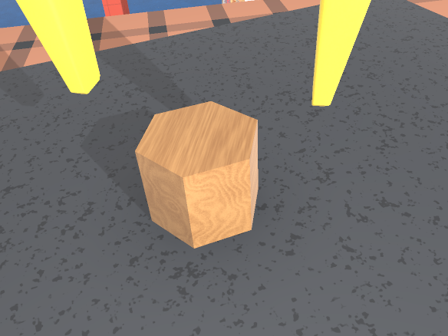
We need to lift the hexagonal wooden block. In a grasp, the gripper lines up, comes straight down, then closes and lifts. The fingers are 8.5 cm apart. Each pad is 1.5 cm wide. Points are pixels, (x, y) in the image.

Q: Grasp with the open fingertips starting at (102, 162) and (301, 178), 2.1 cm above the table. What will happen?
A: It's held firmly, and lifts cleanly.
